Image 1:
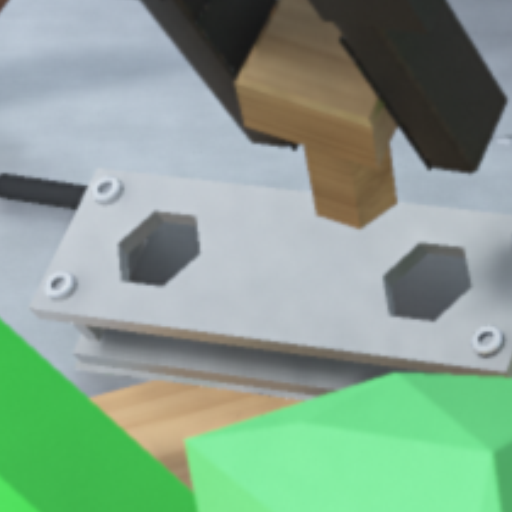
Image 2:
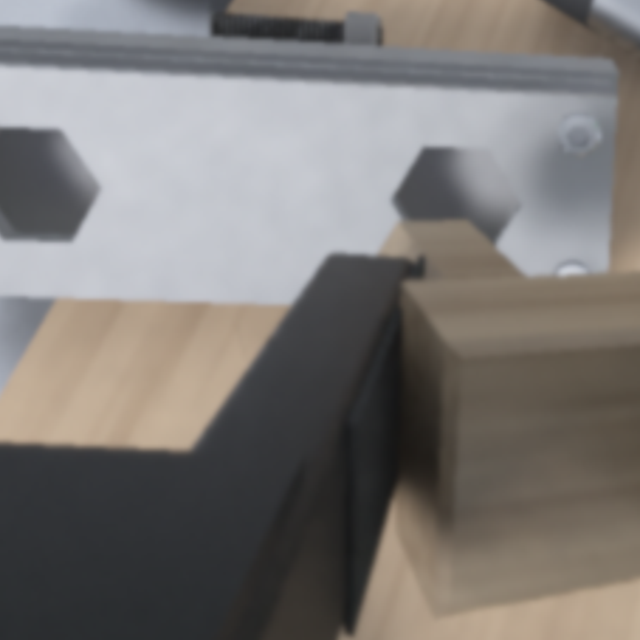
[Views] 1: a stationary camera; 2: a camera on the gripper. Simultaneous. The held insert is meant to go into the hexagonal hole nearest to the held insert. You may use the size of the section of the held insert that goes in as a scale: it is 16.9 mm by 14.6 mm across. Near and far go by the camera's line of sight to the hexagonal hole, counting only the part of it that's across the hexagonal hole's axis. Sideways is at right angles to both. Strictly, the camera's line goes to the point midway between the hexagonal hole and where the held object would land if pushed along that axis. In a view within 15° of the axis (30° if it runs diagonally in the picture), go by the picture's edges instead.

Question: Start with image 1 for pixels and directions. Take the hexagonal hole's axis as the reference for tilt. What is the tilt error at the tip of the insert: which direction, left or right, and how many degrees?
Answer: Left, 12°

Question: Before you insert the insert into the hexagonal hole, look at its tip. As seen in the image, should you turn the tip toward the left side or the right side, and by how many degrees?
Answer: The right side, 12 degrees

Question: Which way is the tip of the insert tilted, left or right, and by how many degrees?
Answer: Left, 12 degrees

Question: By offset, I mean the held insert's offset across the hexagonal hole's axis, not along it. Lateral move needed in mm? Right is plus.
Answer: 1.2 mm

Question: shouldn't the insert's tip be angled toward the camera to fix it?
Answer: yes

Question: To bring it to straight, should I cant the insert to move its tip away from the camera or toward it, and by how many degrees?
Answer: Tip toward the camera, 16°

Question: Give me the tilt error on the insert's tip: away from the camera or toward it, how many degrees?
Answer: Away from the camera, 16°
